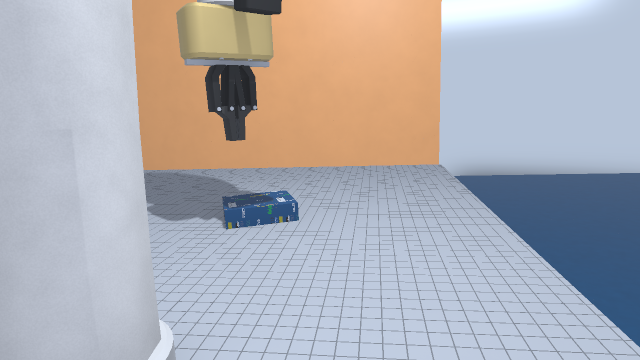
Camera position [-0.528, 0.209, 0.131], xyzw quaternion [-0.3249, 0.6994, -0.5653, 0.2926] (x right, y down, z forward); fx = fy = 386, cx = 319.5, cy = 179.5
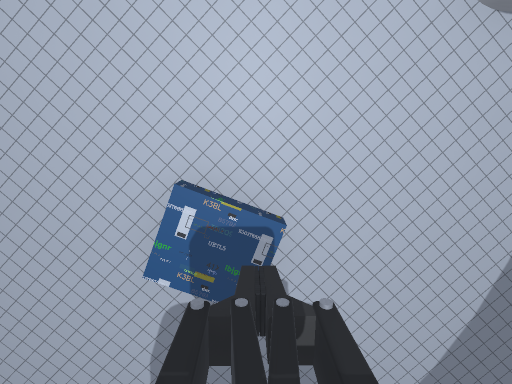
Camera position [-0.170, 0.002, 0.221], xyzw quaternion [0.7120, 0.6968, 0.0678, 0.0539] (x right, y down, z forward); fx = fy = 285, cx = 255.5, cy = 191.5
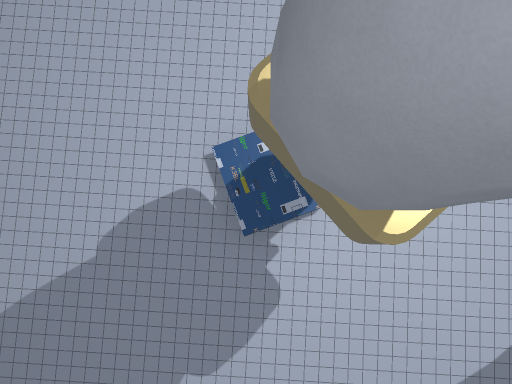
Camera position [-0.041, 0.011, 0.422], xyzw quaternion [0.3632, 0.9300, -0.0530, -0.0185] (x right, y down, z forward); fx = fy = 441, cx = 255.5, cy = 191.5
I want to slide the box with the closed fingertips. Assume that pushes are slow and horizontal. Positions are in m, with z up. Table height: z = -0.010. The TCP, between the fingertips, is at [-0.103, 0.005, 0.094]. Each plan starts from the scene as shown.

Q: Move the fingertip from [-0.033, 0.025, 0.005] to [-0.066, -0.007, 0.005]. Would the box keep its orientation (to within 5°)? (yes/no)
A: yes

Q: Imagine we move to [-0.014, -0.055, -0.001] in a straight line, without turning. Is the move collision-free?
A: Yes.

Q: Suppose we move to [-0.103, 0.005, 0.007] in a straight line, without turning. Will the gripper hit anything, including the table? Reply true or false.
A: true
